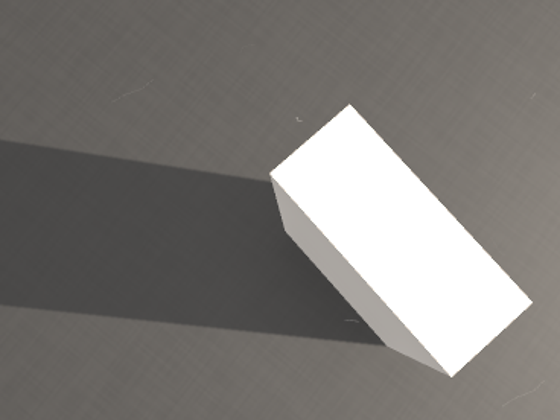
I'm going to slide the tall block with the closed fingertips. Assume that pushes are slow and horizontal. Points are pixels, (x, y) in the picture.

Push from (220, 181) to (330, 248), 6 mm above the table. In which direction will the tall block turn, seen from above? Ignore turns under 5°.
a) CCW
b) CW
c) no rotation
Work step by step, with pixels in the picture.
In the picture, it goes mostly right.
The center of mass is at (373, 256). Projected to the push's height, it's at (360, 266).
The push's line passes through the center of mass.
Pushing right, through the center of mass, slides it with almost no turn.
Answer: c
